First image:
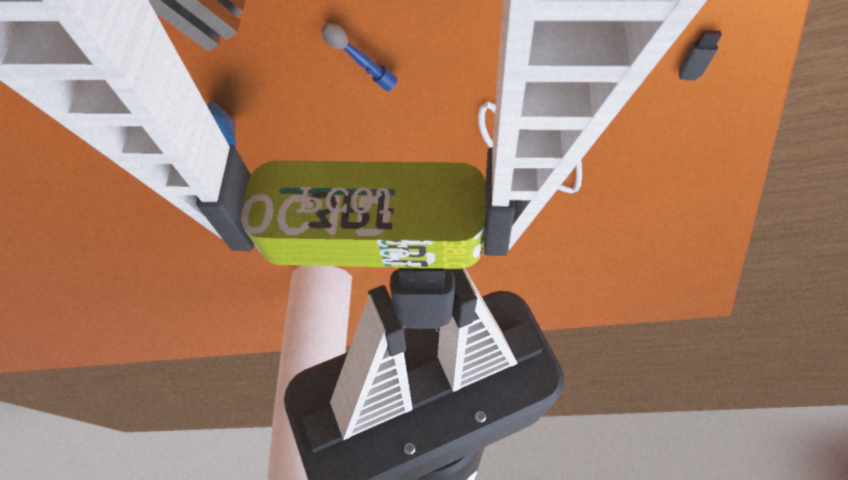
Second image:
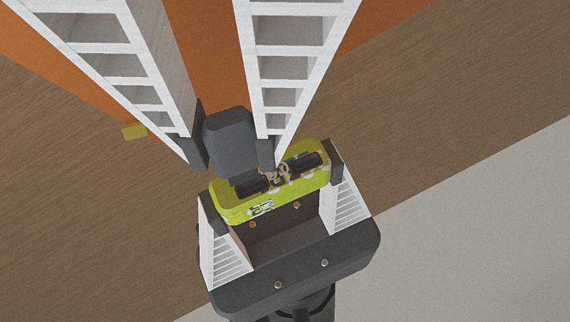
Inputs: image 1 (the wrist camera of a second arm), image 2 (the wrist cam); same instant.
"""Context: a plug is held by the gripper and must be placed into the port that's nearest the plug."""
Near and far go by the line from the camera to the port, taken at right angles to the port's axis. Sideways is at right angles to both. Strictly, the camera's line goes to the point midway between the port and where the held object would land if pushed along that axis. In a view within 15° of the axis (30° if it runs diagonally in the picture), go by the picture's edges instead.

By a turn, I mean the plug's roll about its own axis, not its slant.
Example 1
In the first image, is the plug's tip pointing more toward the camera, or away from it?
toward

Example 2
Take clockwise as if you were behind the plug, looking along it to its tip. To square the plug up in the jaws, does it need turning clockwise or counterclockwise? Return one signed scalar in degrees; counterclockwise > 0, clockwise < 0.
-23.7

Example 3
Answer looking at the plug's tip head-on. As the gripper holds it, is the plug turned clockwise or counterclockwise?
clockwise

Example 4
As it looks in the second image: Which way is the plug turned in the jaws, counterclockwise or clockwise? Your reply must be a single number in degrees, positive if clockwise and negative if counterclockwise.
-23.7
